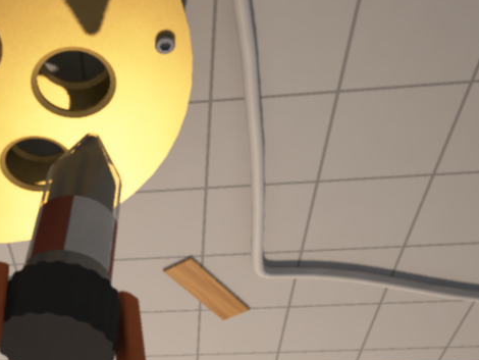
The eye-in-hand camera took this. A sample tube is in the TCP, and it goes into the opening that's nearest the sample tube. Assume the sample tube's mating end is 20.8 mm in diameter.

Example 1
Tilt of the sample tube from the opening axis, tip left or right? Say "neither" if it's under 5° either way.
Right

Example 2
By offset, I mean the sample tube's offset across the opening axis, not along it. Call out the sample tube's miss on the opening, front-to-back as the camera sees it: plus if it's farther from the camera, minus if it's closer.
+4.0 mm

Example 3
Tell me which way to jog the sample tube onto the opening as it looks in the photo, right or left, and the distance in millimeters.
Left, 6.4 millimeters

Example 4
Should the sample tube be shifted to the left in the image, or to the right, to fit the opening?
It should be shifted to the left.

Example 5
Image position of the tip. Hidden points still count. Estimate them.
(92, 139)

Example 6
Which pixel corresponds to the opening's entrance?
(73, 84)

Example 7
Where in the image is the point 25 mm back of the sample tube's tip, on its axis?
(81, 199)

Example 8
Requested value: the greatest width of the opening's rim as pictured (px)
74 px

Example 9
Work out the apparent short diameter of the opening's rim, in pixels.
61 px

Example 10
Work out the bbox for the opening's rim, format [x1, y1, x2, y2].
[36, 52, 110, 113]

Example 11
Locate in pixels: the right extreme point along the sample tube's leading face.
(100, 140)

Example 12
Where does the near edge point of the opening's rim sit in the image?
(74, 52)

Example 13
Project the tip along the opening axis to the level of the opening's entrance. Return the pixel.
(92, 95)
